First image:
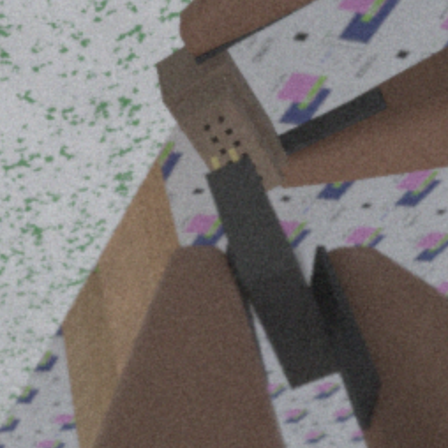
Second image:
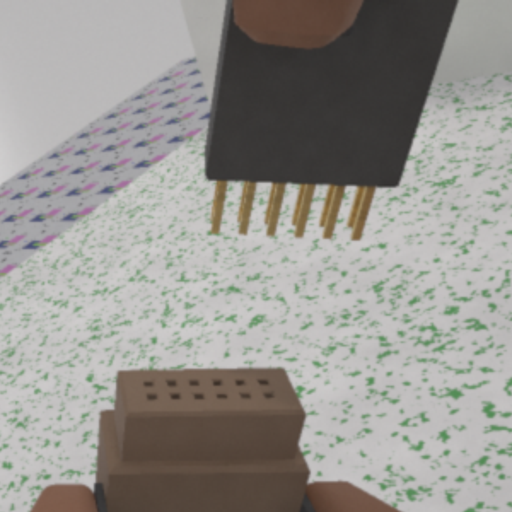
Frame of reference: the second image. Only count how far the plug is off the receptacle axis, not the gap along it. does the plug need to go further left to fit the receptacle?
yes
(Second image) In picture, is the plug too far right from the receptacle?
Yes
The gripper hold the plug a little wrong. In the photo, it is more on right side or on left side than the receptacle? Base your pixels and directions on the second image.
Right side
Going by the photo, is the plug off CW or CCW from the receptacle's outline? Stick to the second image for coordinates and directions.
It's off 9° CW.
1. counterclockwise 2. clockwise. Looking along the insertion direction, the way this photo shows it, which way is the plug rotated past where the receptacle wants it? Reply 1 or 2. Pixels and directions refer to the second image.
2
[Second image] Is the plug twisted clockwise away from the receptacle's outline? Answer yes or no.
Yes
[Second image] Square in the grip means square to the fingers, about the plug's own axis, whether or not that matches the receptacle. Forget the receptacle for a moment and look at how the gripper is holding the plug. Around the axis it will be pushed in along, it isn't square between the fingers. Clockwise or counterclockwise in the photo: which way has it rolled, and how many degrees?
counterclockwise, 25 degrees
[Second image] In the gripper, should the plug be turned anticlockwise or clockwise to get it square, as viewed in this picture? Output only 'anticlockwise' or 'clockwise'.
clockwise
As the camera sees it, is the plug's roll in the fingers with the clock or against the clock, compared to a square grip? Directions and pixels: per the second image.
against the clock
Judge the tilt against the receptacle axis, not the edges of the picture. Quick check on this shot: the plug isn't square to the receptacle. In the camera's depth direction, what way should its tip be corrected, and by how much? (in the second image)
Toward the camera, 3°
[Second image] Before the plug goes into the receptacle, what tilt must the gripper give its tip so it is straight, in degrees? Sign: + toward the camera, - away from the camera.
+3°
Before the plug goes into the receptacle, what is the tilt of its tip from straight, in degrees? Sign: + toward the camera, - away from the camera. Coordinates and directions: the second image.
-3°
